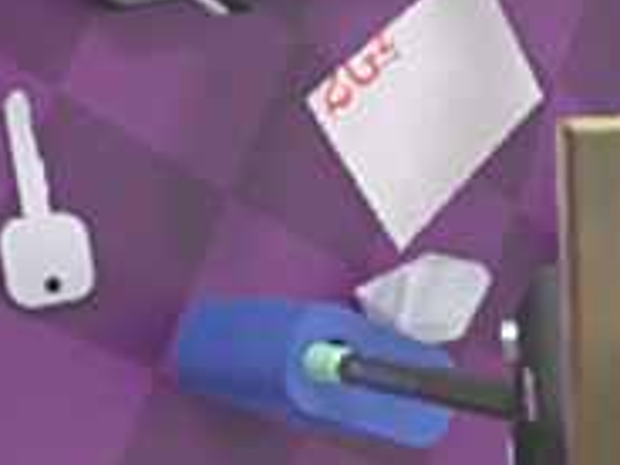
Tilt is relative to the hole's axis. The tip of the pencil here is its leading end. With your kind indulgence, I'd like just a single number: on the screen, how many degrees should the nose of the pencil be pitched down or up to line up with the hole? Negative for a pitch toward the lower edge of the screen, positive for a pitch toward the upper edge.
-3°
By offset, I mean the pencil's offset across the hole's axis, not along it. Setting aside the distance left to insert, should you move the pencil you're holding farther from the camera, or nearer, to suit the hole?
Farther
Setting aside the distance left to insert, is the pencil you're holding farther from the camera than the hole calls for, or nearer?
Nearer
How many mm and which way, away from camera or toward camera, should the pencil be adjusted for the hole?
6.3 mm away from the camera.
